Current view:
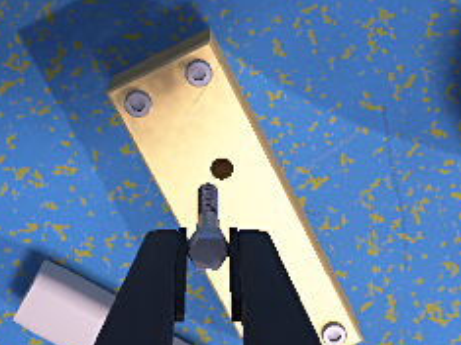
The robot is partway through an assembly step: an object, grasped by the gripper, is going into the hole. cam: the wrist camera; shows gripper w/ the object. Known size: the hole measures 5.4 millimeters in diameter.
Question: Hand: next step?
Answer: Tilt the object's tail end 5 deg toward the camera, pivoting on its tip. Move the object 3.0 mm right and 6.3 mm away from the camera. Then guide it straight in.
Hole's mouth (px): x=221, y=168
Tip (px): x=207, y=192
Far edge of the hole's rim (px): x=222, y=180
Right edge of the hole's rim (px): x=233, y=168
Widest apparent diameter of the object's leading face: 21 px
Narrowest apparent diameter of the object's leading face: 20 px
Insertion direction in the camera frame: [0.00, -0.27, 0.96]
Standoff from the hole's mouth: 36.0 mm
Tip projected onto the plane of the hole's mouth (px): x=208, y=142
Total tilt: 5 deg
